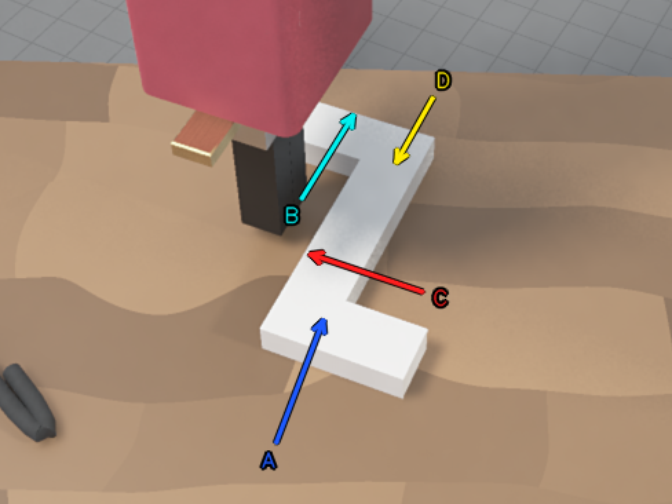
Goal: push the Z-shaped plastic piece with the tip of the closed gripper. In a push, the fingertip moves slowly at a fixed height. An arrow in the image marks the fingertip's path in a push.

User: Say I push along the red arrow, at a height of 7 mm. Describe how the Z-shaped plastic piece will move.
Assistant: It slides, and turns clockwise by about 15° (seen from above).
